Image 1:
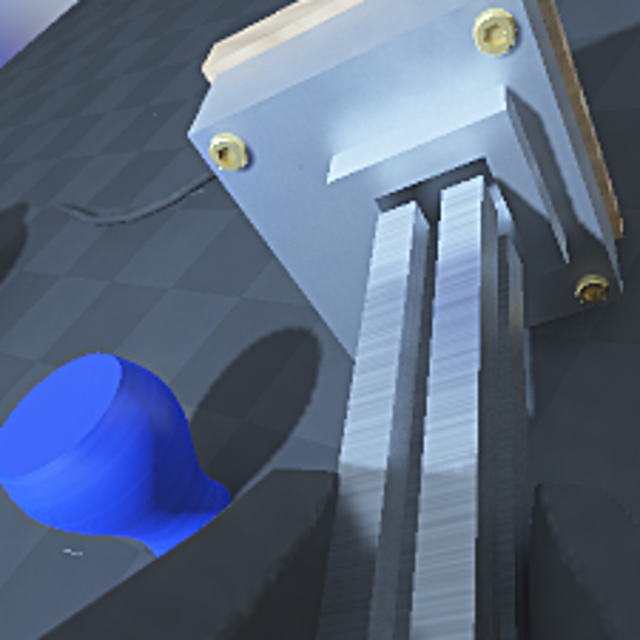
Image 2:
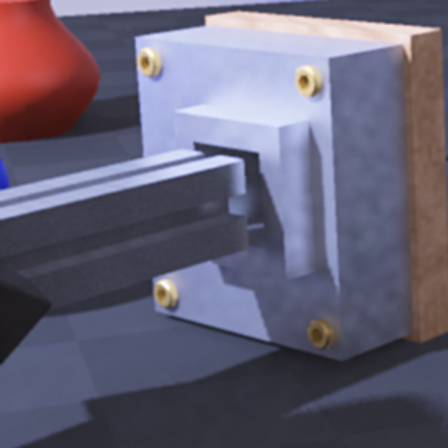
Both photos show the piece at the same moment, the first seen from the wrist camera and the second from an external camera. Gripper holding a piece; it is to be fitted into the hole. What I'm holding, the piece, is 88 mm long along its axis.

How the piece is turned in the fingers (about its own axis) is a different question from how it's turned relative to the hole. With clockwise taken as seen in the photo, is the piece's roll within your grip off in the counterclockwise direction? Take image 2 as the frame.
Yes
